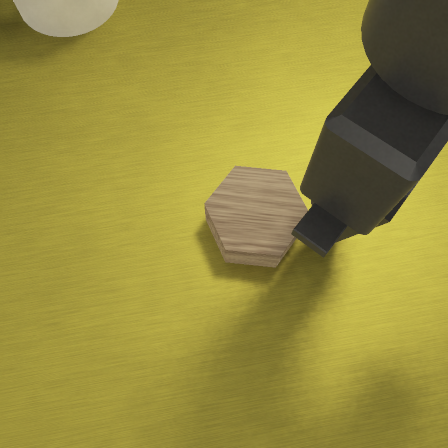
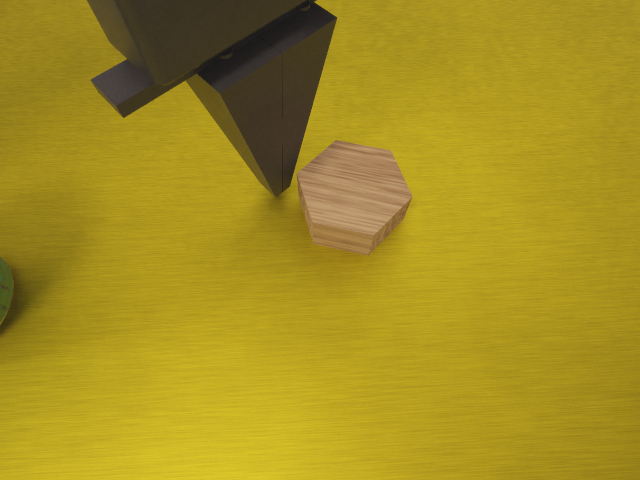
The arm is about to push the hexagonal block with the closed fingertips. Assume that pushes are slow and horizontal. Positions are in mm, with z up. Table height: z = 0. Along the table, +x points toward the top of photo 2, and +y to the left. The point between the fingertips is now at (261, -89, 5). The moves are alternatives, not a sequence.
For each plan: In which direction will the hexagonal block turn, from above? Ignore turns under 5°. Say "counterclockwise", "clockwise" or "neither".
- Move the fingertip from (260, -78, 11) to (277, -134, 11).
clockwise
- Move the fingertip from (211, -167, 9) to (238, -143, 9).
neither
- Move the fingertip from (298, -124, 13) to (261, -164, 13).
clockwise
